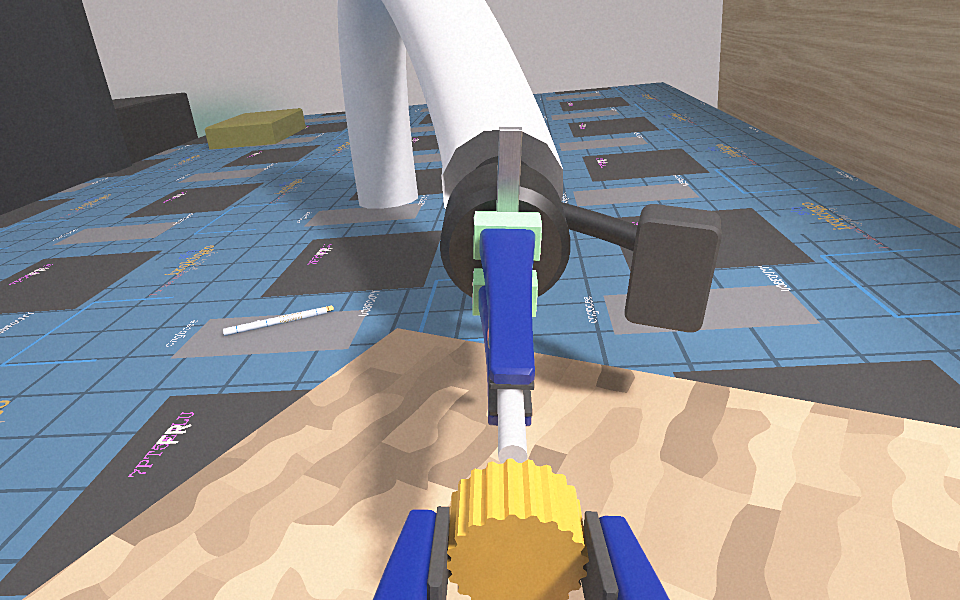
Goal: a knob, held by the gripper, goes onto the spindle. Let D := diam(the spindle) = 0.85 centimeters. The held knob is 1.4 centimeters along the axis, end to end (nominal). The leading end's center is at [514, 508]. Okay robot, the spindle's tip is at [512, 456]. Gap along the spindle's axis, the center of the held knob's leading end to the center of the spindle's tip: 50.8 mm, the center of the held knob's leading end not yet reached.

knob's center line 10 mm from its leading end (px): [516, 549]
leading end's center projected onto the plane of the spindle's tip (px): [509, 364]
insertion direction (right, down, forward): [0.03, -0.47, 0.88]
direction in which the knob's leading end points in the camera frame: [0.03, -0.47, 0.88]

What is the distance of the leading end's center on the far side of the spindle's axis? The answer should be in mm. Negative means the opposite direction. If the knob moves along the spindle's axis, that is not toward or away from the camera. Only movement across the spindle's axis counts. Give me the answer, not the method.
-32

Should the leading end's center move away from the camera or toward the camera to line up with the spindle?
away

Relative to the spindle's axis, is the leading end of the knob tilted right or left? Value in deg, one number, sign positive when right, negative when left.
0

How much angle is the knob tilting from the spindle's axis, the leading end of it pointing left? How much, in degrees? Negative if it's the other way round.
0
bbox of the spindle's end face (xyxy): [498, 445, 527, 467]
